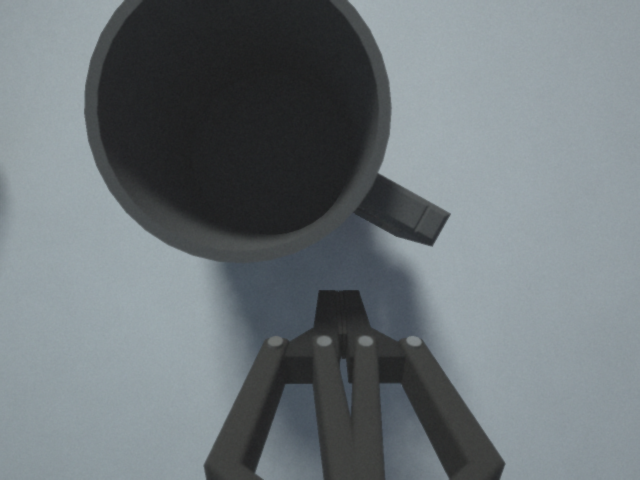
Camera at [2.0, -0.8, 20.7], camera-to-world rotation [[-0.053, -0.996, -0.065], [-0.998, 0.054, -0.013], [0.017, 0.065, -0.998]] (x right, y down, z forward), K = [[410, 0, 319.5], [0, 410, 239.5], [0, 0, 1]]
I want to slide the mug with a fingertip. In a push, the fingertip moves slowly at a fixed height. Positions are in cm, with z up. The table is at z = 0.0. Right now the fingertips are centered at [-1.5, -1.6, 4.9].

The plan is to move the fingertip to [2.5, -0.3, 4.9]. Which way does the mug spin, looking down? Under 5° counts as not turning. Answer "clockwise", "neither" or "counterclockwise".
neither

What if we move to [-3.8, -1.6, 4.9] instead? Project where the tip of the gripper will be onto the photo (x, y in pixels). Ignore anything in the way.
[341, 361]

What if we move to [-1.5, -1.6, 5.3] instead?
[339, 304]

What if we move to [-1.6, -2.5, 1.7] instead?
[352, 290]
